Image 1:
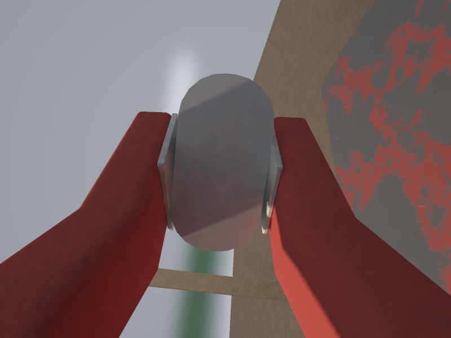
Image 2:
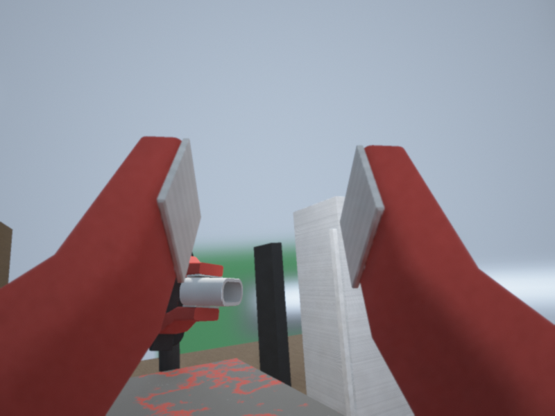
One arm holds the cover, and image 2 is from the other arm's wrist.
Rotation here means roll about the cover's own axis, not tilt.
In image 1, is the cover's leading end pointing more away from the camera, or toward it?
Away
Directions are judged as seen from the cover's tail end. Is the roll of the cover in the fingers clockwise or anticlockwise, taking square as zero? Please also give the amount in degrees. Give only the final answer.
Clockwise, 4 degrees
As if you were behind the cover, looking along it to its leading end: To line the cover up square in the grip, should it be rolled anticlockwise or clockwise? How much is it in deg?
Anticlockwise, 4 degrees
